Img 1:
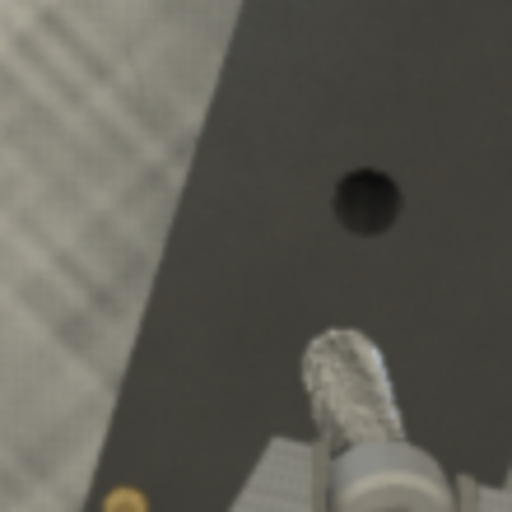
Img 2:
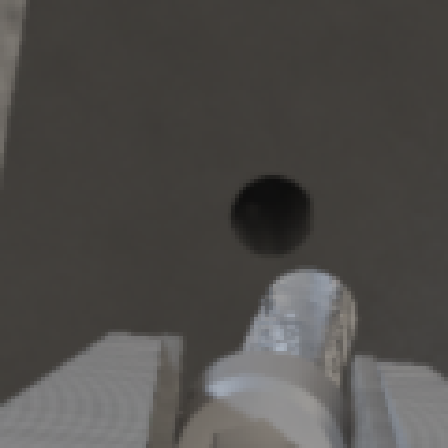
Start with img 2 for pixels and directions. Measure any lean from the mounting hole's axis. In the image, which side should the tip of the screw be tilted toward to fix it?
Left

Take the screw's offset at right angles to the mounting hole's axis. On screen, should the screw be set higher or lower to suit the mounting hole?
lower

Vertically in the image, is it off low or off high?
High
